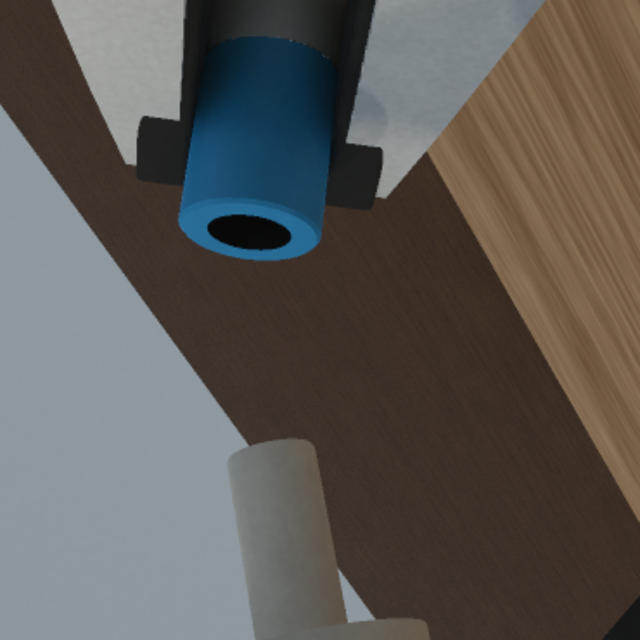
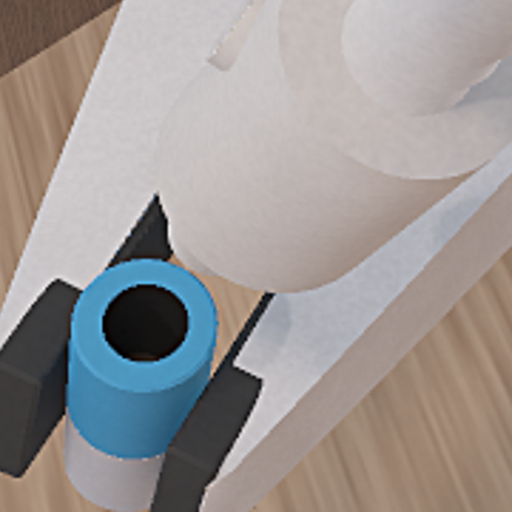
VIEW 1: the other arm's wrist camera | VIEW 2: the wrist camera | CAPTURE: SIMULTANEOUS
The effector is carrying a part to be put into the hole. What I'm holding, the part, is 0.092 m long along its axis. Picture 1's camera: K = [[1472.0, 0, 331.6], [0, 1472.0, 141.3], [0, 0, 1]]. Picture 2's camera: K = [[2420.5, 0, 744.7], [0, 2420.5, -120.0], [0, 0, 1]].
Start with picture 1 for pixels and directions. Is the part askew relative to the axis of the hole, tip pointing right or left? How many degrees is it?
16° left
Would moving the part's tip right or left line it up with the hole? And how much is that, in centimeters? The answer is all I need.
0.46 cm left
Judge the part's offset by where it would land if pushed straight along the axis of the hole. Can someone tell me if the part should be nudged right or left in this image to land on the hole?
It should be nudged left.
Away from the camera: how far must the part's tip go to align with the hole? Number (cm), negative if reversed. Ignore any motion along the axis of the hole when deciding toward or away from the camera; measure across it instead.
0.14
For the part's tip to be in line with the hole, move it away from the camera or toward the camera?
away
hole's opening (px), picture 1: [249, 232]
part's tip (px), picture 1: [270, 452]
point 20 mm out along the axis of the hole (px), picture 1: [223, 427]
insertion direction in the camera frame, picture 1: [0.10, -0.88, 0.46]
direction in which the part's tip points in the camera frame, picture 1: [-0.19, -0.88, 0.44]
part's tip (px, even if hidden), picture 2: [209, 234]
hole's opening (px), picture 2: [145, 323]
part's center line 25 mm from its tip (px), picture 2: [305, 145]
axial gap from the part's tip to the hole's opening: 2.22 cm
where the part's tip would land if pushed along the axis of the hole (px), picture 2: [193, 331]
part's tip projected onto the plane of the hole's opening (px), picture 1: [296, 233]
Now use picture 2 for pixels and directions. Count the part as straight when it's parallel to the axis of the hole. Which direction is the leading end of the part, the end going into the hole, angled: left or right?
left
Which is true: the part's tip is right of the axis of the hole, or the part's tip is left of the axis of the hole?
right
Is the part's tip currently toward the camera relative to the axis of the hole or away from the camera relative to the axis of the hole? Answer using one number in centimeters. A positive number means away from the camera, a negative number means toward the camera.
-0.04
